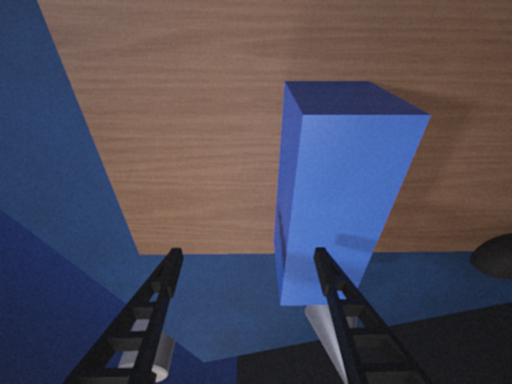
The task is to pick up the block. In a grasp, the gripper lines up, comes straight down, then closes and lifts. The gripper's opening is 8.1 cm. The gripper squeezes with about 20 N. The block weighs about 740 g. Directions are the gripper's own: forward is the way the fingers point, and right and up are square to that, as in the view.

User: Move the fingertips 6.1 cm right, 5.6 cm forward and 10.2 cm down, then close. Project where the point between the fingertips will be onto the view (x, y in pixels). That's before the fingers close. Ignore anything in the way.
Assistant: [306, 275]

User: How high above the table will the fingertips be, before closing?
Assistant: 3.7 cm

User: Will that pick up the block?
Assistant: No

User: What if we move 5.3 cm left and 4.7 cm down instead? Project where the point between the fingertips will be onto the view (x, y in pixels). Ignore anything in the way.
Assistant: [175, 296]

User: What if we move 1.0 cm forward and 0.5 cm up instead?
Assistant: [249, 235]

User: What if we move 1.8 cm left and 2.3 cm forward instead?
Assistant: [223, 227]

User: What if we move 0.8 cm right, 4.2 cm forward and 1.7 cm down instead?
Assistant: [259, 226]
